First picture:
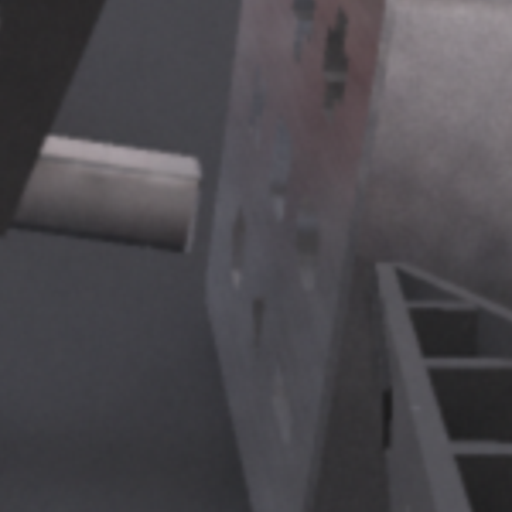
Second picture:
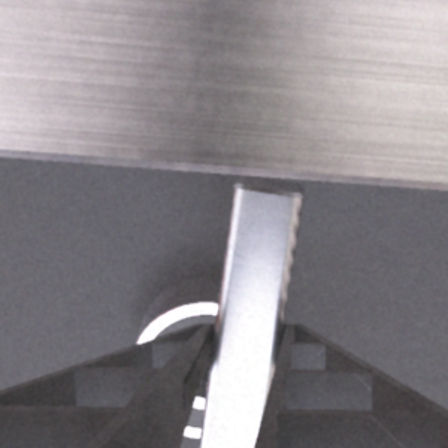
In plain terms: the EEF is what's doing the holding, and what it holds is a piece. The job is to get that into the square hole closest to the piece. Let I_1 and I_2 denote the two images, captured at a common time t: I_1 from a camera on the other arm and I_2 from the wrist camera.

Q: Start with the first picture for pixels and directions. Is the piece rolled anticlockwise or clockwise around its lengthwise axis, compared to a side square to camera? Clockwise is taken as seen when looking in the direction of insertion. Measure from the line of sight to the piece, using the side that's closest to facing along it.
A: Clockwise
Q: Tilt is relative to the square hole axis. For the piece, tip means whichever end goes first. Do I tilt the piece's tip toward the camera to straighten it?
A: No.
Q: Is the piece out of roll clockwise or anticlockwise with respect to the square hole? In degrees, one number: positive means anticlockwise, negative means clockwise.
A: 6
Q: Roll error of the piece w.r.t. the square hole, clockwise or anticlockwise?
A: Anticlockwise
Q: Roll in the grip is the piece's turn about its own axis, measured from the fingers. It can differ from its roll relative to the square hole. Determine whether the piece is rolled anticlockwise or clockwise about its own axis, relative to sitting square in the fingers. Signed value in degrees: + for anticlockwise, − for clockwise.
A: 0
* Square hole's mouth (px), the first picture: [279, 168]
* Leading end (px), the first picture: [194, 206]
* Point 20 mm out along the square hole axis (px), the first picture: [141, 159]
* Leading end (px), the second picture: [271, 183]
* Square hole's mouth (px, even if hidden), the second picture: [261, 115]
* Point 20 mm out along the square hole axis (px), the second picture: [252, 238]
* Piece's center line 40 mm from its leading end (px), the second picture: [238, 400]
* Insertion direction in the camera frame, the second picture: [0.09, -0.94, -0.33]
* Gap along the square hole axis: 12.0 mm
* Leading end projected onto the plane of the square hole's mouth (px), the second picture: [276, 111]
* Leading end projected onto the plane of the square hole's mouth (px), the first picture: [277, 211]
